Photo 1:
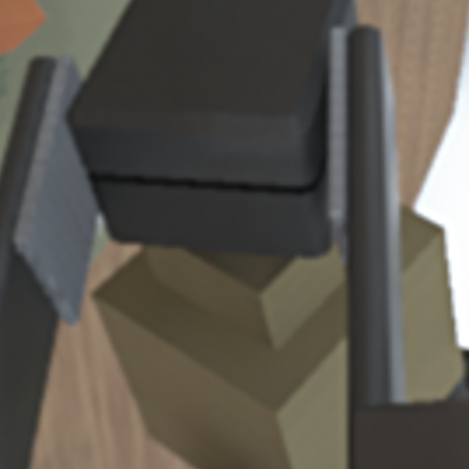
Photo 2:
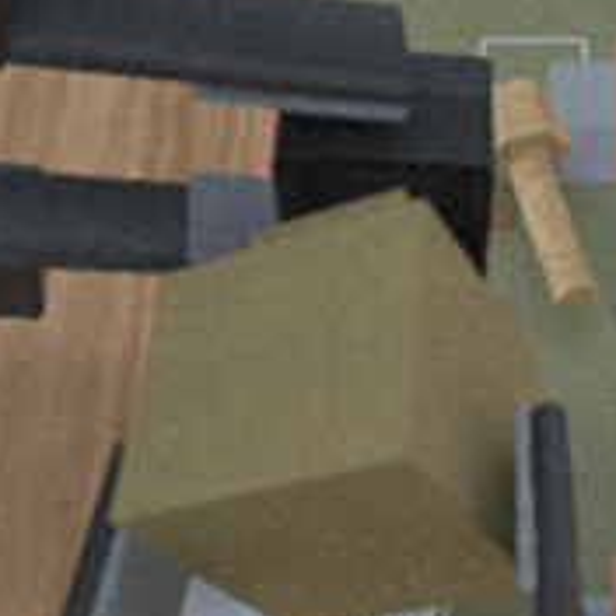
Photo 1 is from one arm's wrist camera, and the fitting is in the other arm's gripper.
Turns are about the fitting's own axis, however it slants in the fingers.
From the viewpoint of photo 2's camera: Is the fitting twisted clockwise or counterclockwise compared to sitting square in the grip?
Counterclockwise

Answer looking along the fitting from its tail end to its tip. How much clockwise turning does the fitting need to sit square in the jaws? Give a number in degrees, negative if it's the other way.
17.3

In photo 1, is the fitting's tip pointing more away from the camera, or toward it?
Toward

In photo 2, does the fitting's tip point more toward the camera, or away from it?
Away

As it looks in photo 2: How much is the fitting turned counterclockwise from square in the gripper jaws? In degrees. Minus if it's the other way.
17.3

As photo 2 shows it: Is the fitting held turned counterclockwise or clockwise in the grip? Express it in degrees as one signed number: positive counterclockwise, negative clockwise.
17.3
